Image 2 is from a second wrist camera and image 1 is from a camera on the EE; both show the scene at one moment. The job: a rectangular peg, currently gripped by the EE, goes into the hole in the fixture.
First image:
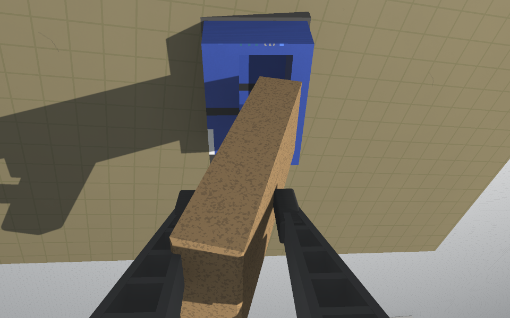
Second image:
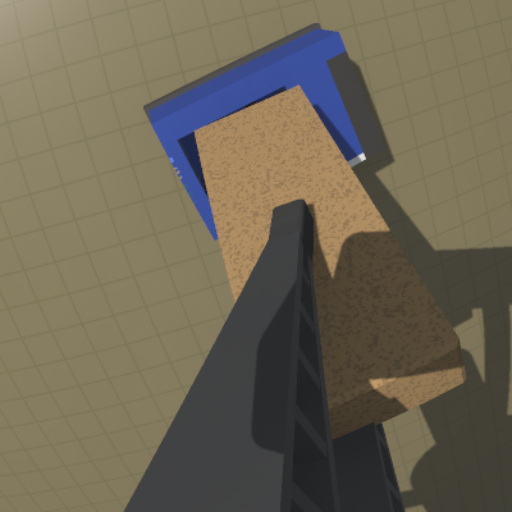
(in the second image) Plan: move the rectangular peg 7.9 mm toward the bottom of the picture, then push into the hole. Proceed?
No. Tilt the rectangular peg's back end 18 degrees toward the top of the picture, pivoting on its tip. Then make that move, and guide it straight in.
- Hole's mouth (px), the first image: (264, 94)
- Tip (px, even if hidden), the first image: (278, 114)
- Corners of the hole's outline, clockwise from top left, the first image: (239, 55), (293, 55), (286, 128), (239, 129)
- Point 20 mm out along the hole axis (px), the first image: (266, 118)
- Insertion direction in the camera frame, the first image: [-0.04, -0.68, 0.73]
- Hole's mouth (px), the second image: (245, 142)
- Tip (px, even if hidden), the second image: (255, 128)
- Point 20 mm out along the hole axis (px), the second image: (257, 157)
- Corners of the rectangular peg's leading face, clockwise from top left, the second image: (198, 130), (296, 87), (311, 126), (218, 167)
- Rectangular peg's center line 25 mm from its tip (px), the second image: (272, 168)
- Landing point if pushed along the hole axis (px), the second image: (249, 122)
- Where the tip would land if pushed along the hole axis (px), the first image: (276, 102)
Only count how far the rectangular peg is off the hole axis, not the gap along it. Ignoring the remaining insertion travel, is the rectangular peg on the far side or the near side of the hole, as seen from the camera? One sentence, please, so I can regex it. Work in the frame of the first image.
It is on the far side.
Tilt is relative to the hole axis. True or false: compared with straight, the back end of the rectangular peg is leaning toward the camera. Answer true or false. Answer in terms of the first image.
true
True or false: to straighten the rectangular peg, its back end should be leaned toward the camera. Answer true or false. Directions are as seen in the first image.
false
